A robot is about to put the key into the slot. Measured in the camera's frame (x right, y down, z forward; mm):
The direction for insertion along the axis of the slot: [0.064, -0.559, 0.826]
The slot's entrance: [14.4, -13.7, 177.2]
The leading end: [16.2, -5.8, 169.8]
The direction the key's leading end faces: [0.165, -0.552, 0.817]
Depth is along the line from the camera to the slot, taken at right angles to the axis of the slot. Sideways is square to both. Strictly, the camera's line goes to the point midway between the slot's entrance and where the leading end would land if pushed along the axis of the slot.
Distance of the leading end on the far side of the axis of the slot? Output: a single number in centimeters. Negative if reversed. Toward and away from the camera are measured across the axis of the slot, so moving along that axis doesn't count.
0.3
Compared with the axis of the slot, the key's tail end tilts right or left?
Left
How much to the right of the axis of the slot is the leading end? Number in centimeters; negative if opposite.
0.2
